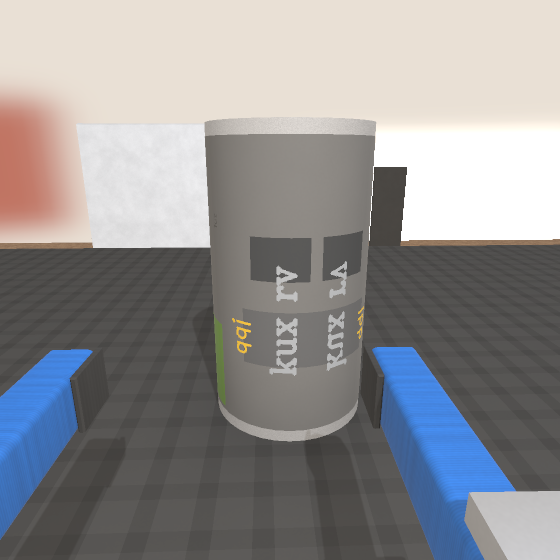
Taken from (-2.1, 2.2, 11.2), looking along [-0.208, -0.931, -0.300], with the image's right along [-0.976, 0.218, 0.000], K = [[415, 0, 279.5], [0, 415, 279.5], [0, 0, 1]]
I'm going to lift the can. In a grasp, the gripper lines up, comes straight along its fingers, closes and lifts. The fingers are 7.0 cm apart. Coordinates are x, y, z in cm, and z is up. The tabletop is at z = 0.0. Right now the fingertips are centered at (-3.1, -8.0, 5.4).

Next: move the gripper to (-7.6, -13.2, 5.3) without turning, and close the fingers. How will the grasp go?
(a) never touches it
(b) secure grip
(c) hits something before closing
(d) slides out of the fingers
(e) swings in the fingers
c

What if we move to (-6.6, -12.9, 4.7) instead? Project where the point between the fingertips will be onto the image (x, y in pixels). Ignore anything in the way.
(306, 318)

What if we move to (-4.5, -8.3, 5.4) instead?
(281, 361)

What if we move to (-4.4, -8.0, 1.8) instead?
(282, 472)

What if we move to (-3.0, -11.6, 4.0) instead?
(222, 356)

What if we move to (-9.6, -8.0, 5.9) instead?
(447, 332)

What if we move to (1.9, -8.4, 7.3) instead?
(25, 316)

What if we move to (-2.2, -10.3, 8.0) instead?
(192, 260)
